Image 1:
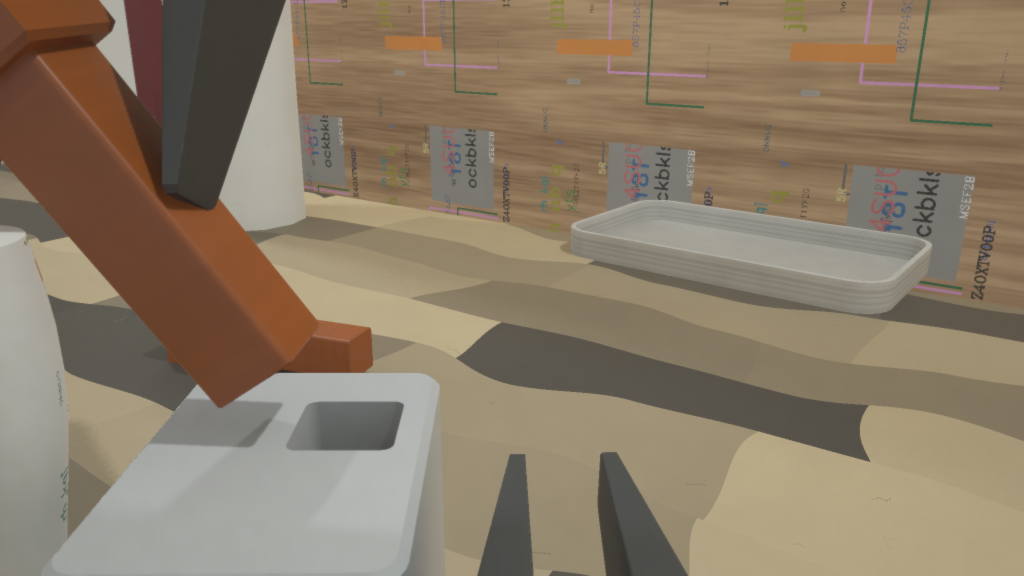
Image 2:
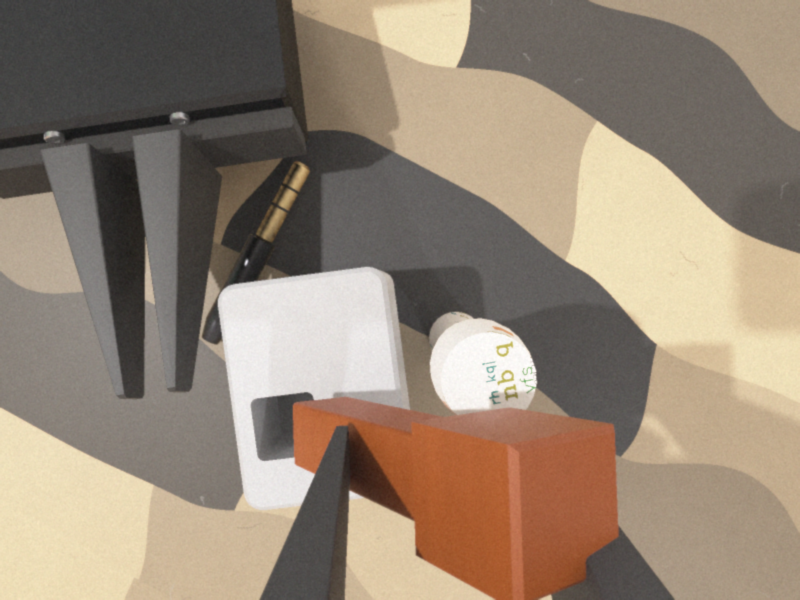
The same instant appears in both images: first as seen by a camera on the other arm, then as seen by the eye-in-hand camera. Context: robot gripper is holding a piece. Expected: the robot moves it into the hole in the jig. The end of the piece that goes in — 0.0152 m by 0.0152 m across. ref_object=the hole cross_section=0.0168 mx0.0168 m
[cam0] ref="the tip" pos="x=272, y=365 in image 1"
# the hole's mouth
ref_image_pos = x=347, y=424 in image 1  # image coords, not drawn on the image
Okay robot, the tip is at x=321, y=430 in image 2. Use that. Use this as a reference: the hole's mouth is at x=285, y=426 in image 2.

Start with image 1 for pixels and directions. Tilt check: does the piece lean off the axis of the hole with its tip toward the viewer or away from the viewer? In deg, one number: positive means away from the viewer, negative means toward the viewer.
-11
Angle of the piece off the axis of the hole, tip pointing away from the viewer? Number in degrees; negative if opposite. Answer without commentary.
-11
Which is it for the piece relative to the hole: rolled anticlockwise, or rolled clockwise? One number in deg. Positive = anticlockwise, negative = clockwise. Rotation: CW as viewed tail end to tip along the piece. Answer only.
-6
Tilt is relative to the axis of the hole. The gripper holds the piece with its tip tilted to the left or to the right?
The tip is tilted to the right.
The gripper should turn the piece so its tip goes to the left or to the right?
So the tip goes to the left.
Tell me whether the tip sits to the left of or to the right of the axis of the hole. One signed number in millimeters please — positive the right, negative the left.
-11.0
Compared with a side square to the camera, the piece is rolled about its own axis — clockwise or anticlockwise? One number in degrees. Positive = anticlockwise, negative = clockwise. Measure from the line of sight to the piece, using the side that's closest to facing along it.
-33
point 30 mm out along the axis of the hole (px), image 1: x=335, y=247
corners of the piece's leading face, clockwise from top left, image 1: x=255, y=367, x=322, y=323, x=291, y=364, x=217, y=411
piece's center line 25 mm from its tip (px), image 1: x=166, y=239
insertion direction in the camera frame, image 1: [0.00, 0.95, 0.31]
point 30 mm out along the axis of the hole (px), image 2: x=256, y=459
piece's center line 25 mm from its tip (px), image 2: x=374, y=447
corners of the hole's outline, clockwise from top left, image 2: x=249, y=399, x=312, y=391, x=321, y=454, x=258, y=462
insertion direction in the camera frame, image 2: [0.02, -0.03, 1.00]
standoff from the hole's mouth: 10.6 mm
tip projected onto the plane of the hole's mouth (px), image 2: x=327, y=420
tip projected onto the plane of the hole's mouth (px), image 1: x=278, y=425
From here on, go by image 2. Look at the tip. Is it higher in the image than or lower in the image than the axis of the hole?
higher
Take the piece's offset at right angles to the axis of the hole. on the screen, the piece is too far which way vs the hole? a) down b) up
b
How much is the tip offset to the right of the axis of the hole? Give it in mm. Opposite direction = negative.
+11.2
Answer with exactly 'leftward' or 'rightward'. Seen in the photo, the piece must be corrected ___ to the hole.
leftward
